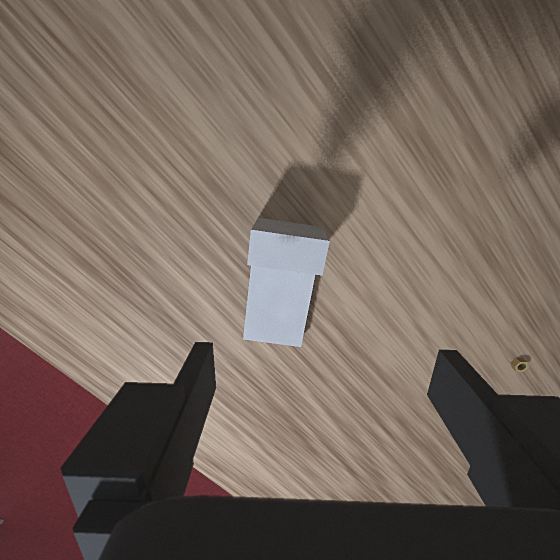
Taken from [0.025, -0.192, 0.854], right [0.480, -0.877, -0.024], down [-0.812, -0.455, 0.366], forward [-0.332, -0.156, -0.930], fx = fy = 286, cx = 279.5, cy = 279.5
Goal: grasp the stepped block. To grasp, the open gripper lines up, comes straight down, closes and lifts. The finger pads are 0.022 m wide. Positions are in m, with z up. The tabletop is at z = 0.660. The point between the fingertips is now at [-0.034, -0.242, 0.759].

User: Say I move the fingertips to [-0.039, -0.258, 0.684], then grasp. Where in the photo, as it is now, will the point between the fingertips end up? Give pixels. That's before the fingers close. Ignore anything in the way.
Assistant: [326, 309]

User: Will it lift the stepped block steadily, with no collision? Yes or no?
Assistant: No

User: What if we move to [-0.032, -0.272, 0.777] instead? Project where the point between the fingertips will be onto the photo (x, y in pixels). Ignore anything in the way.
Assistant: [403, 432]

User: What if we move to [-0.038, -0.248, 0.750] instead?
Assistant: [328, 367]

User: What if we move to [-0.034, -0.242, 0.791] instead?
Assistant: [334, 437]

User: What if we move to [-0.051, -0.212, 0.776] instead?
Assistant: [230, 399]
